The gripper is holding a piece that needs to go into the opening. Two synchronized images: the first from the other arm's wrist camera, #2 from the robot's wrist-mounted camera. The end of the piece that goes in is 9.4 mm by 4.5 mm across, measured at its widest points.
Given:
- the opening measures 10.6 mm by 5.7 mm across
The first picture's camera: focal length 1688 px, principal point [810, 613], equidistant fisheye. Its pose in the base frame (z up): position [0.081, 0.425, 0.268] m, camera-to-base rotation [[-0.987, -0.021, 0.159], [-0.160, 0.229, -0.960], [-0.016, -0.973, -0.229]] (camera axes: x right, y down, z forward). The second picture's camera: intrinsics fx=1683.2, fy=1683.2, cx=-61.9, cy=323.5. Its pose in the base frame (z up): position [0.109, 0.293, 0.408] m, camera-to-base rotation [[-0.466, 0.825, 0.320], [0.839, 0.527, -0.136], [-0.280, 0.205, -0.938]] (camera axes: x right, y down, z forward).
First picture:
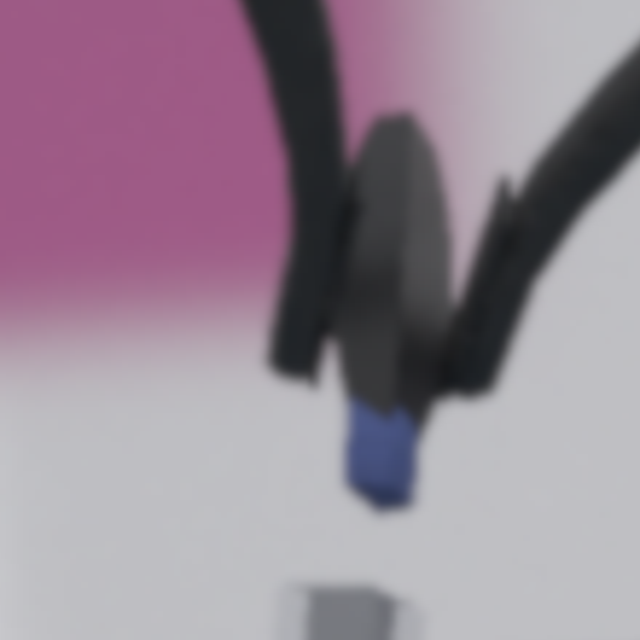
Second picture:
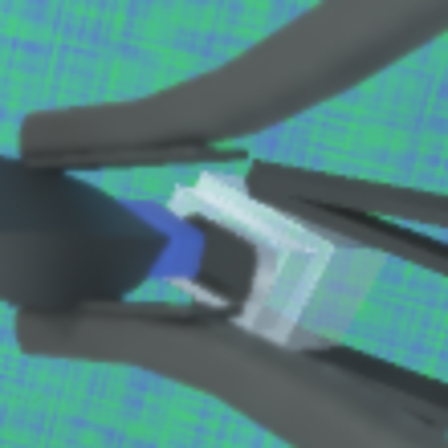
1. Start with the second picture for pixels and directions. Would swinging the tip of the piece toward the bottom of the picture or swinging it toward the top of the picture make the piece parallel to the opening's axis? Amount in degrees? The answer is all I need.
1° down
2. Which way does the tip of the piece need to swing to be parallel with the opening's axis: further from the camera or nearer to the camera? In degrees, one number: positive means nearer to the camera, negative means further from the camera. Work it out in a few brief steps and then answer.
If it were straight, the piece would be seen about 26° from end-on
It's seen about 35° from end-on
Its rear end leans 35 - 26 = 9° further from the camera, so its tip points nearer to the camera
So: -9
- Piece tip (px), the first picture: [381, 498]
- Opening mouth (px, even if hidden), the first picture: [355, 594]
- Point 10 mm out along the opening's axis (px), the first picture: [363, 485]
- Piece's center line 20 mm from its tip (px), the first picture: [393, 298]
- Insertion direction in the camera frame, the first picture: [-0.04, 0.99, -0.13]
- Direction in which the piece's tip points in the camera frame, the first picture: [0.03, 0.97, -0.25]
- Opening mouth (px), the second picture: [211, 257]
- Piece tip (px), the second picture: [171, 236]
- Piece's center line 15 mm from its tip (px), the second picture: [77, 232]
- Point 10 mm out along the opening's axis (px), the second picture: [167, 254]
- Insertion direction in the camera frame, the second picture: [0.56, -0.01, 0.83]
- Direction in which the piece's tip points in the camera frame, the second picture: [0.67, -0.01, 0.74]
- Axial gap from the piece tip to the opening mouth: 9.0 mm
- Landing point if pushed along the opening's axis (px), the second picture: [210, 239]
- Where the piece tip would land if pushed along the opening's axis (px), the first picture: [374, 596]
